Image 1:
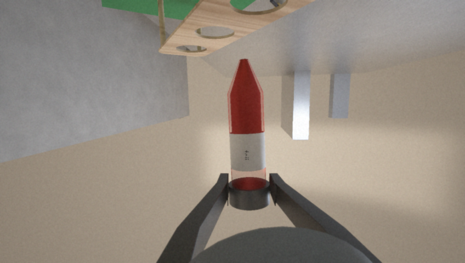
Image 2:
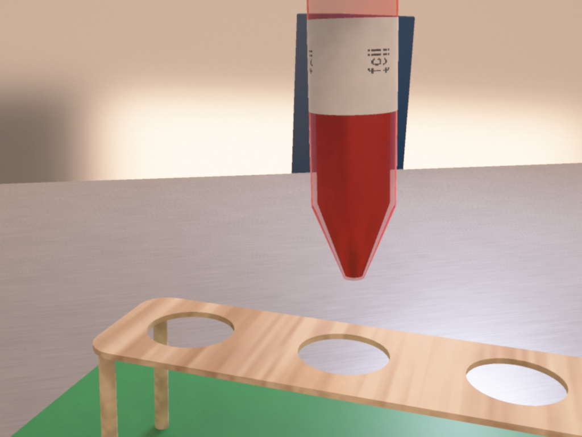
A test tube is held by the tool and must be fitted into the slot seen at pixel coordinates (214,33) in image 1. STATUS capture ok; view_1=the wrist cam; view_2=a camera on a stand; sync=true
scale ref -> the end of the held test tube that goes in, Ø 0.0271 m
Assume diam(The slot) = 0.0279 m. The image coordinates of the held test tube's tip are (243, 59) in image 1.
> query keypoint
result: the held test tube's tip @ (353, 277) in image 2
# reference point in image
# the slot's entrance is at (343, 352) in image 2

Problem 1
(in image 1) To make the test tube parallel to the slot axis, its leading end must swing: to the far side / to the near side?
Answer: Near side
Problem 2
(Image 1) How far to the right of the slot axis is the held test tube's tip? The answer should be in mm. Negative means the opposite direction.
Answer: 20
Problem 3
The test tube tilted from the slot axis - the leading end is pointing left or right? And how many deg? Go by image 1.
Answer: 2° left
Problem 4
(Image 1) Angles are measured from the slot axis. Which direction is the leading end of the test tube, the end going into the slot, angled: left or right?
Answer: left
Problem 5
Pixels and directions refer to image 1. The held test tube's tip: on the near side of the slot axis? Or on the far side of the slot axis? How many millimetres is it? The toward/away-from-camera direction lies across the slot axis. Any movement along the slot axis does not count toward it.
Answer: 9 mm to the far side
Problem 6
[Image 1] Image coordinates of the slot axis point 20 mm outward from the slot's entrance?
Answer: (215, 63)
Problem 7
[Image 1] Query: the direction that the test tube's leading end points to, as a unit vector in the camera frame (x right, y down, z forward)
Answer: [-0.05, -0.99, -0.10]
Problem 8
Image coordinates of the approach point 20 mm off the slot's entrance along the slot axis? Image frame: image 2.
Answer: (347, 290)
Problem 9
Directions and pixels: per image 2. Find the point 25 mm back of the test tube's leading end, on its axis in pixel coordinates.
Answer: (353, 202)
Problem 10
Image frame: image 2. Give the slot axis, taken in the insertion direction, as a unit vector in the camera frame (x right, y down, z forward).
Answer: [-0.03, 0.96, 0.26]
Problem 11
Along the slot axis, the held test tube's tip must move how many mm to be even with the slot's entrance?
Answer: 16 mm
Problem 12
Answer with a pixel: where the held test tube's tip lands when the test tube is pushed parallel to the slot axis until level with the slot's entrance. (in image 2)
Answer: (351, 324)
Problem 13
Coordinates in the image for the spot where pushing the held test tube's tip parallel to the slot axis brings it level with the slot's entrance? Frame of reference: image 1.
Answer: (243, 36)
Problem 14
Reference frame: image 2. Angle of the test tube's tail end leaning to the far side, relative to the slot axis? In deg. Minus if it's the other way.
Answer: 0
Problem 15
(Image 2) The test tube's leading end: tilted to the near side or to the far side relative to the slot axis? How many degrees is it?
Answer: 0°
